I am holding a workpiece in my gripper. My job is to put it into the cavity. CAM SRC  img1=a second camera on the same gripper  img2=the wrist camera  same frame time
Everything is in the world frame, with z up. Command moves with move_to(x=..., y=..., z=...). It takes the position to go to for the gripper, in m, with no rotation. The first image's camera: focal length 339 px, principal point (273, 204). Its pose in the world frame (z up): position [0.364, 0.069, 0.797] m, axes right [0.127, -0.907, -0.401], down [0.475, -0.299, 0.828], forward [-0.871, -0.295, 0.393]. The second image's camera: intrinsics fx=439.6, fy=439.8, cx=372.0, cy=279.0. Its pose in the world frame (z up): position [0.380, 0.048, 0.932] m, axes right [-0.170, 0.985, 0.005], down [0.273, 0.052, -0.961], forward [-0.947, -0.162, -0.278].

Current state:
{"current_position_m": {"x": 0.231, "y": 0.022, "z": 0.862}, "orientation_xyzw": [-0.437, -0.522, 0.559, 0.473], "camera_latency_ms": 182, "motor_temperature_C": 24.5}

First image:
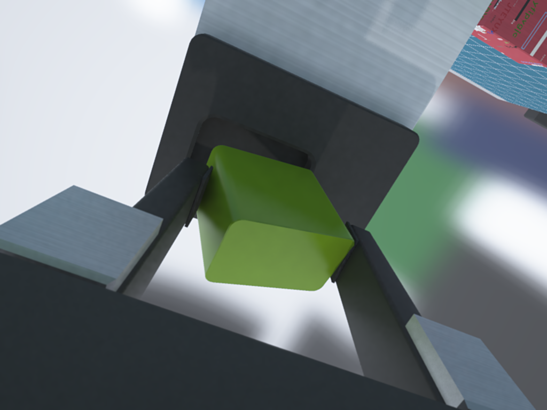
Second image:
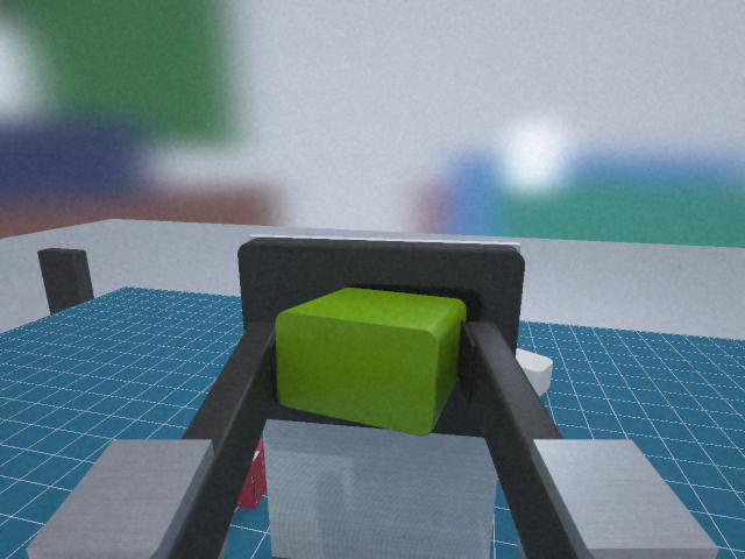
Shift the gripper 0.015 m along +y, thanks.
move_to(x=0.231, y=0.037, z=0.862)
